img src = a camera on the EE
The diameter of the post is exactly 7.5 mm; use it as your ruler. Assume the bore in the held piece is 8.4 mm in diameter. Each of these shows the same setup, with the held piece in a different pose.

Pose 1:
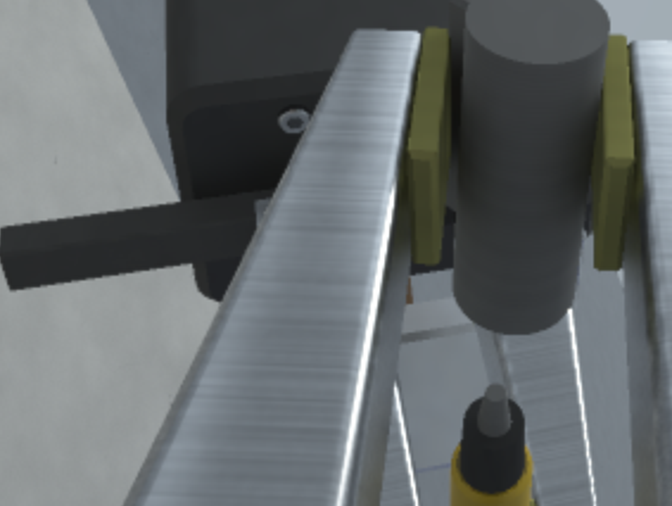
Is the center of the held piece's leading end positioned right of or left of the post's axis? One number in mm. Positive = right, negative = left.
1.2
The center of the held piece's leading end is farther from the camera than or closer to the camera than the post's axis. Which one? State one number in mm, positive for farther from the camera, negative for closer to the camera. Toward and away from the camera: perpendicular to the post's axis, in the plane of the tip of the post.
-3.8
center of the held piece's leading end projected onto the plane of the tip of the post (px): (505, 425)

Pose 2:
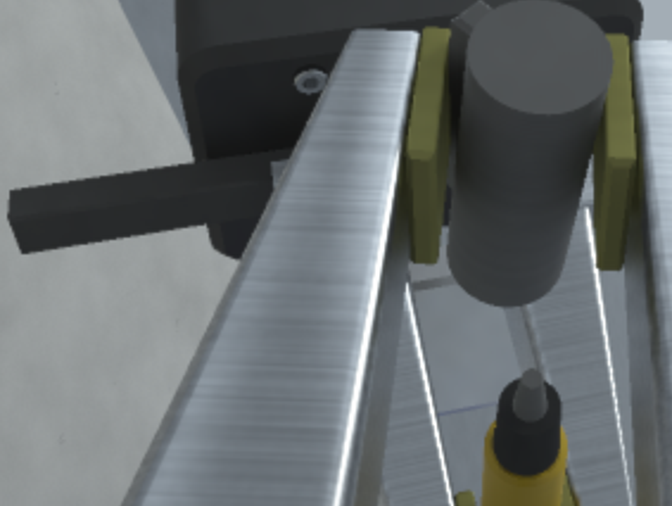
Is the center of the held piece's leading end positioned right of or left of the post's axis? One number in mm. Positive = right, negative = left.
-3.6
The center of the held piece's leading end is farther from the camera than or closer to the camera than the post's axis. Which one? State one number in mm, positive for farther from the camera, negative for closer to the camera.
3.5
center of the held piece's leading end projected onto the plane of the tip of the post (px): (500, 346)

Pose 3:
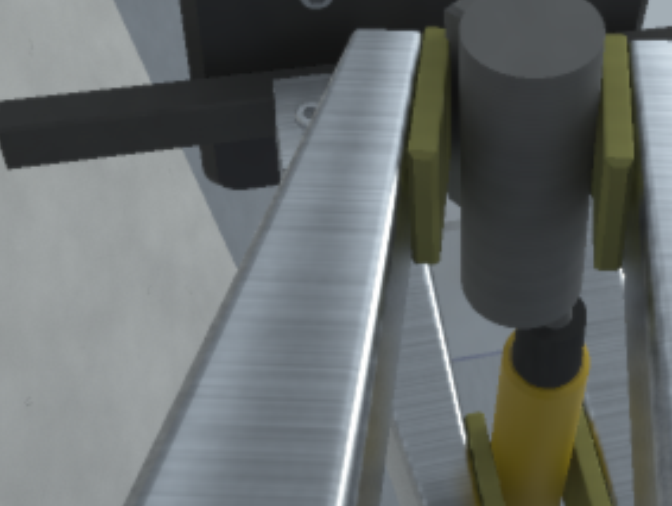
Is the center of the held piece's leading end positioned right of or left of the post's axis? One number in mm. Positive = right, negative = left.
-3.6
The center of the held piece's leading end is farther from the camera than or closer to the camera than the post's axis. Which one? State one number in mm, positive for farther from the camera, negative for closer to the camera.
-2.7
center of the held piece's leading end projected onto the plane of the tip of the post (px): (519, 299)

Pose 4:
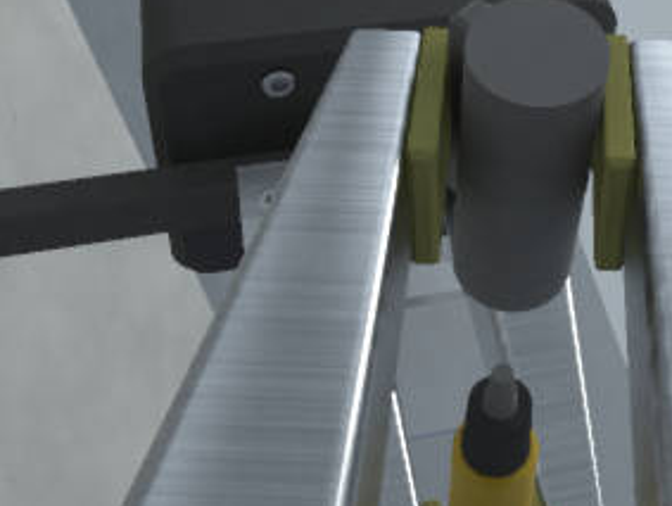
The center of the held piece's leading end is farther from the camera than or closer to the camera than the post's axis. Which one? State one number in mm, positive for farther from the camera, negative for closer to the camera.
3.8
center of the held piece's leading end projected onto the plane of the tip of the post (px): (503, 340)

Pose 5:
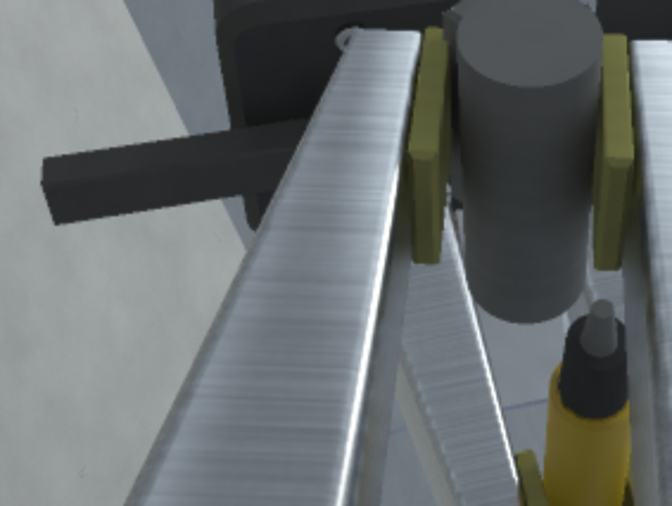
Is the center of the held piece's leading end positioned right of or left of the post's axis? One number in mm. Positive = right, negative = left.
-7.7
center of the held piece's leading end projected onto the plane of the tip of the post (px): (524, 304)

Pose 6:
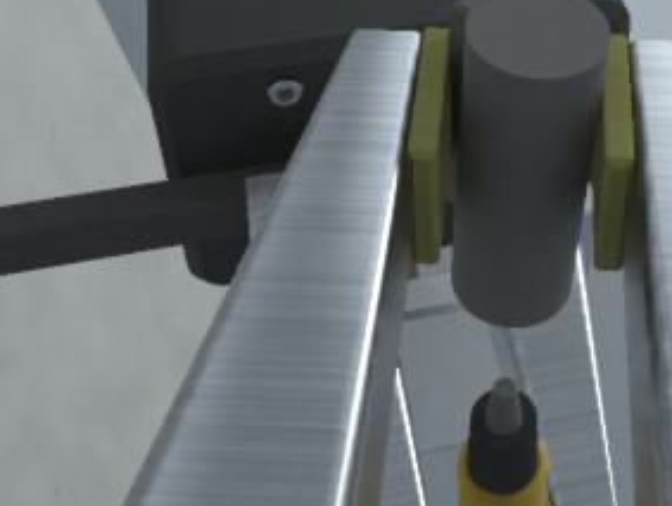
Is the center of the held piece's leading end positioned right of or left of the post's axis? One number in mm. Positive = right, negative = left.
0.3
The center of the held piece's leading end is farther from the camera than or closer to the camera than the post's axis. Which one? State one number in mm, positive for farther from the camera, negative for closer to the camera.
4.3
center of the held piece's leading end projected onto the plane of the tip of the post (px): (509, 348)

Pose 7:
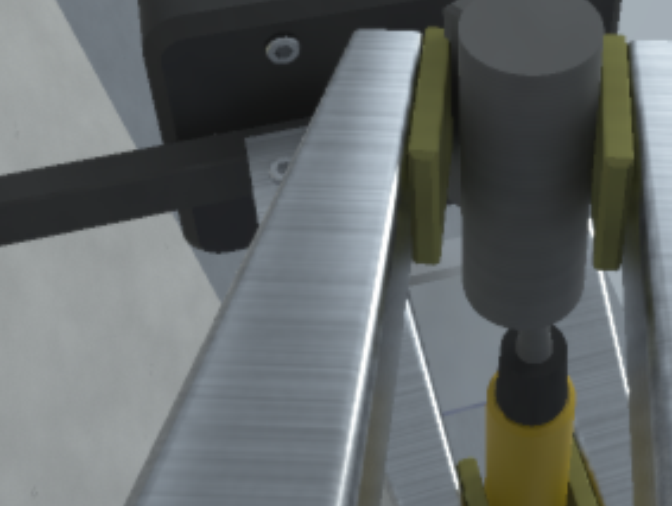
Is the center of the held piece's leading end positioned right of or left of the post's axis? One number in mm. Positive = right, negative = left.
-1.3
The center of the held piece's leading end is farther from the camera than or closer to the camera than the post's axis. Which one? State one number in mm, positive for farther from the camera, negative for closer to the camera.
-0.1
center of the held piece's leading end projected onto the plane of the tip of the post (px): (521, 315)

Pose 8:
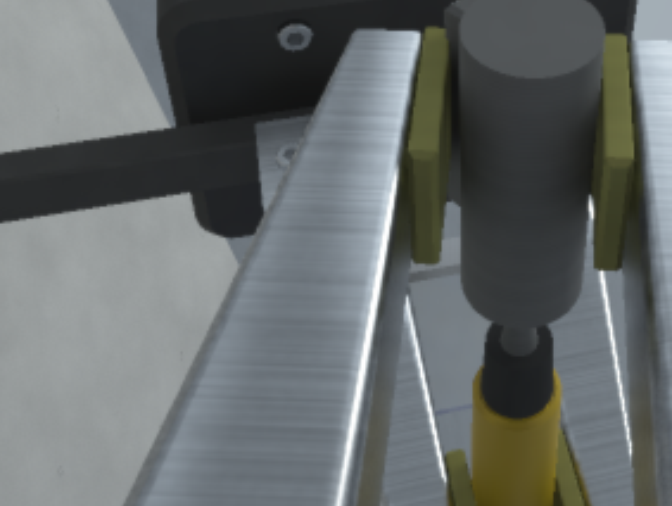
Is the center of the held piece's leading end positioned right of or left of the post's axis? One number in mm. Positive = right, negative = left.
0.0
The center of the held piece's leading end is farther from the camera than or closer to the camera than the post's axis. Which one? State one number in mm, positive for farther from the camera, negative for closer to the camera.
0.0
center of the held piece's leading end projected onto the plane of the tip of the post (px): (520, 307)
